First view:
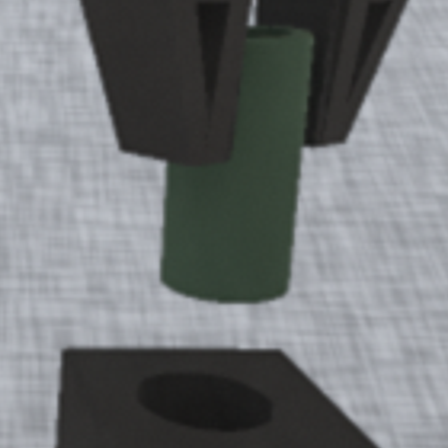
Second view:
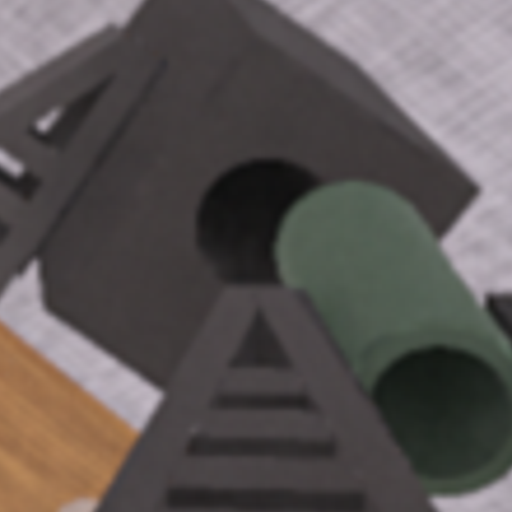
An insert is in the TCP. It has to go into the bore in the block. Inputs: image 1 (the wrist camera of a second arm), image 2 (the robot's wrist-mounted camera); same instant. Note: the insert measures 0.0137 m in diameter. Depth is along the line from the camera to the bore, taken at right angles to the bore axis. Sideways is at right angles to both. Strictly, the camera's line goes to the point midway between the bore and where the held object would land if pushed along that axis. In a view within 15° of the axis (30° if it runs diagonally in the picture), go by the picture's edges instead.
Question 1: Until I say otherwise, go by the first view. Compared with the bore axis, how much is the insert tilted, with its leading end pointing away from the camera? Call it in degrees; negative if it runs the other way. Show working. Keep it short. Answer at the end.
If it were straight, the insert would be seen about 72° from end-on
It's seen about 70° from end-on
Its tail end leans 72 - 70 = 2° closer to the camera, so its leading end points farther from the camera
Answer: +2

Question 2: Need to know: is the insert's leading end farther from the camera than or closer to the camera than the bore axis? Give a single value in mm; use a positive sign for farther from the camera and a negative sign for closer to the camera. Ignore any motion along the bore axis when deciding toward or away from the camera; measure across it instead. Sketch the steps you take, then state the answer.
The first view: leading end at (223, 281), bore at (203, 399)
The second view: leading end at (354, 254), bore at (268, 228)
Let g be the gap along the axis, d the offset away from the first view's camera, and s the offset to the right in the first view
s ≈ 0.8 mm
In the first view it looks 13.3 mm out along the axis: 0.91 g + 0.41 d = 13.3
In the second view it looks 5.8 mm across the axis (right is positive): 0.99 d + 0.11 s = 5.8
Solving: g = 12.0 mm, d = 5.8 mm
Answer: +5.8

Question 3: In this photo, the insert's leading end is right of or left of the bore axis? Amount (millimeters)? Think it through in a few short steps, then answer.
Leading end at (223, 281), bore at (203, 399)
Gap along the axis ≈ 12.0 mm
Pushed straight in, it lands at (212, 380)
Its miss has a component of 7.1 px right
Scale that way ≈ 9.45 px/mm
Offset = 7.1 / 9.45 = 0.8 mm
Answer: right, 0.8 mm

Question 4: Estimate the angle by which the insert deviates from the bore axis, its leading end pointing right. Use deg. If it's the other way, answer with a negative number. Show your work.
Leading end at (223, 281)
10 mm back along its center line: (229, 195)
If it were straight, that would be at (232, 194)
The difference has a component of 2.8 px left
At about 9.78 px/mm, that's 2.8 / 9.78 = 0.3 mm
Its tail end leans asin(0.3 / 10) = 2° that way, so its leading end points right
Answer: +2
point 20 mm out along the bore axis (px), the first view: (221, 225)
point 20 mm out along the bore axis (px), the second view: (317, 320)
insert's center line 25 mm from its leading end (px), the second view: (430, 394)
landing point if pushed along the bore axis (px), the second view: (321, 204)

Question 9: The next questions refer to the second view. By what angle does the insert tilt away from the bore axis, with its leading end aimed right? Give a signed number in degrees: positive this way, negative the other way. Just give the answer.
+2

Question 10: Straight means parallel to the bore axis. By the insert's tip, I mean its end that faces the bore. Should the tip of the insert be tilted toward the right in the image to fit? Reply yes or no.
no
